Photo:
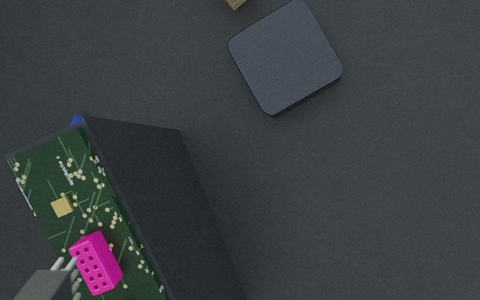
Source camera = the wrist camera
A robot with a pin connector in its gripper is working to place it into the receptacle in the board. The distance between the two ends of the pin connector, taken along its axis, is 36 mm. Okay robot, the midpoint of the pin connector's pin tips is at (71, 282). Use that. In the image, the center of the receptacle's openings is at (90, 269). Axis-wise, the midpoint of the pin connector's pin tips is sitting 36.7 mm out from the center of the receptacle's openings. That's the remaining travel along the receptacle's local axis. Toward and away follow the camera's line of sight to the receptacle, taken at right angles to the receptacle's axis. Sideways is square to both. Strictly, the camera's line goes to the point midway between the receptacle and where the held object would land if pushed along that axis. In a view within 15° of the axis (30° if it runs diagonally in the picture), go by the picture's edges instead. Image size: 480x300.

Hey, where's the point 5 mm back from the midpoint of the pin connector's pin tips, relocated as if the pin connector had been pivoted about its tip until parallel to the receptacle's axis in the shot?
(62, 292)
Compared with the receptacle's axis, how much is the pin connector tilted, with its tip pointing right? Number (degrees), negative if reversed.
-6
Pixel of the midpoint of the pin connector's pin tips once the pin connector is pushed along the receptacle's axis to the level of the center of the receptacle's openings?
(119, 230)
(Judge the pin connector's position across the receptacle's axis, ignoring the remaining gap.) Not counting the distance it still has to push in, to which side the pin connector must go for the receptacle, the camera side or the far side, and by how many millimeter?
To the far side, 18 mm.
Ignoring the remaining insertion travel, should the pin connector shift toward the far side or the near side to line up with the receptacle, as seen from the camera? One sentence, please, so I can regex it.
It should shift toward the far side.
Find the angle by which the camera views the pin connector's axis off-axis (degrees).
37
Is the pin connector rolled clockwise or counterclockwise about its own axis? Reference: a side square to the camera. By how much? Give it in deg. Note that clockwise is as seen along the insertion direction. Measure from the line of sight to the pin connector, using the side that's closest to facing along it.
34° counterclockwise
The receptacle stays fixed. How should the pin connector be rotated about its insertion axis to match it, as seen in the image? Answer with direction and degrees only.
counterclockwise 25 degrees
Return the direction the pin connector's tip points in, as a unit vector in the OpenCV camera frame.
[0.01, -0.28, 0.96]
